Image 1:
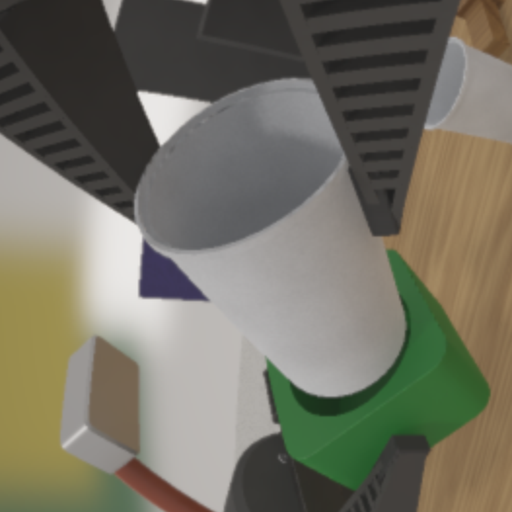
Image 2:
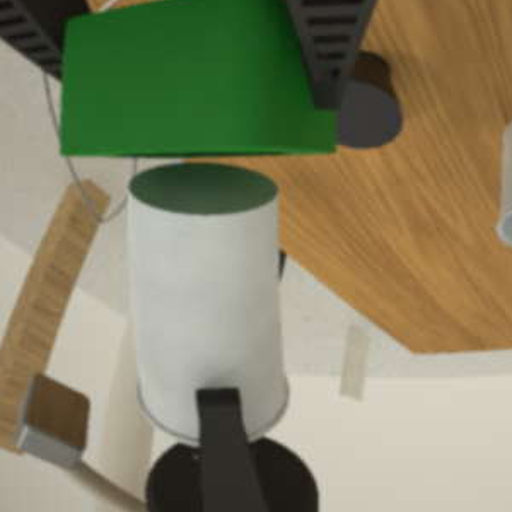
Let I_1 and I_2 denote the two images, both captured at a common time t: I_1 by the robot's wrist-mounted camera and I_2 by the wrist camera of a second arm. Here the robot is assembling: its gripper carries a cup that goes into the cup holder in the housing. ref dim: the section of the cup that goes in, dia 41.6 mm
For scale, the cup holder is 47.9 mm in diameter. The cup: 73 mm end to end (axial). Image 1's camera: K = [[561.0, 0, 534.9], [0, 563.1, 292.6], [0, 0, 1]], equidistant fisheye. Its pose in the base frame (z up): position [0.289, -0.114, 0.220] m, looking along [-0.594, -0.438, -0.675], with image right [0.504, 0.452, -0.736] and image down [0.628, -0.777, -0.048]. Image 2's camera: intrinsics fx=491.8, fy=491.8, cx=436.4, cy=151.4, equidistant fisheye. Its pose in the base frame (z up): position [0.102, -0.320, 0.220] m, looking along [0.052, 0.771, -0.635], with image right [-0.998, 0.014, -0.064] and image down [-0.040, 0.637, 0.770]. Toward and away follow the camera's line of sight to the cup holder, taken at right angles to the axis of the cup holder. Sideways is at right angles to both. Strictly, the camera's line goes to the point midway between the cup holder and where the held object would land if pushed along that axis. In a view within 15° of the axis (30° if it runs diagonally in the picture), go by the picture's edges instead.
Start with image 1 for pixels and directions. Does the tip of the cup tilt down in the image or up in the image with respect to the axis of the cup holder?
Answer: Down
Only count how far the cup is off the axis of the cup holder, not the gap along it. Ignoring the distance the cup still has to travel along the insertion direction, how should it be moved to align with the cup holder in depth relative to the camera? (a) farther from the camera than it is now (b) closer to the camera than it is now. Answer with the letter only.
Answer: a
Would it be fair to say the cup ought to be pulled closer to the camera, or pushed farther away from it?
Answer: pushed
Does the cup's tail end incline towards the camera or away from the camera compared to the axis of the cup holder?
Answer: Towards
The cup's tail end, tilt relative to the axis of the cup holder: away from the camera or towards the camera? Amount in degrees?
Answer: Towards, 16 degrees
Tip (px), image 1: (339, 333)
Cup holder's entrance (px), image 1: (346, 347)
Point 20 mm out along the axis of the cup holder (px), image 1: (308, 312)
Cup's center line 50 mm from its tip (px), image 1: (277, 225)
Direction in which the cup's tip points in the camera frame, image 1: [0.02, 0.56, 0.83]
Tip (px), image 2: (203, 184)
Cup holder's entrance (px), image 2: (203, 155)
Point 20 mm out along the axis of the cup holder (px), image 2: (206, 231)
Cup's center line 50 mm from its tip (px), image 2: (208, 336)
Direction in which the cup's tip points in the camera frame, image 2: [0.16, -0.96, -0.23]
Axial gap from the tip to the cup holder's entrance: 7.9 mm
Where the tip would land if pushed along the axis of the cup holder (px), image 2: (202, 155)
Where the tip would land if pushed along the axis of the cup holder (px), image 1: (354, 346)
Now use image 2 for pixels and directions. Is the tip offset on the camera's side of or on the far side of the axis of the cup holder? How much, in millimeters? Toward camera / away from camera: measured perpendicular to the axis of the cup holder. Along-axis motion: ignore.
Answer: Far side, 3.2 mm
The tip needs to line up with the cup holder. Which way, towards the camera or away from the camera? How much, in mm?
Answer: Towards, 3.2 mm
